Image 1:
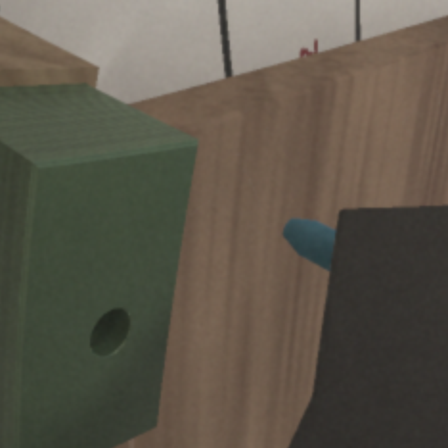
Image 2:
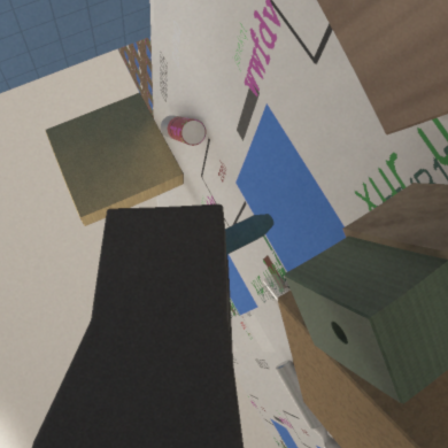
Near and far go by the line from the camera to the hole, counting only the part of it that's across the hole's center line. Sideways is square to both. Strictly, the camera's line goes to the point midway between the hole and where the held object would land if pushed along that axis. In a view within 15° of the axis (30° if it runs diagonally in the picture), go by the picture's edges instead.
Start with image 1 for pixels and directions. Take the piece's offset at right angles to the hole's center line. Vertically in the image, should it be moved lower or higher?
Lower
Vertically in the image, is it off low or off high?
High
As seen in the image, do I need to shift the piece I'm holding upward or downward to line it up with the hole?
downward
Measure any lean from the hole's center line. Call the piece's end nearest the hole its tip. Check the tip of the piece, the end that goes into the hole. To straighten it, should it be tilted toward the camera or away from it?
Away from it
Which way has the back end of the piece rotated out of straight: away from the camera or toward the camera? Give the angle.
Away from the camera, 4°
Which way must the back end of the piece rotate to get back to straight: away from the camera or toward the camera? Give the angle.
Toward the camera, 4°
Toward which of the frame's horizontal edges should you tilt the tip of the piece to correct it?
Toward the bottom edge
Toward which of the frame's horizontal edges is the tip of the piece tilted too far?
Toward the top edge
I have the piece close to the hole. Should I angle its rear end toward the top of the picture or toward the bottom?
Top
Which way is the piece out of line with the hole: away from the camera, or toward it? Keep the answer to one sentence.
It is out of line away from the camera.
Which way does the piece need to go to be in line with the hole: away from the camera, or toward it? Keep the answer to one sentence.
It needs to go toward the camera.
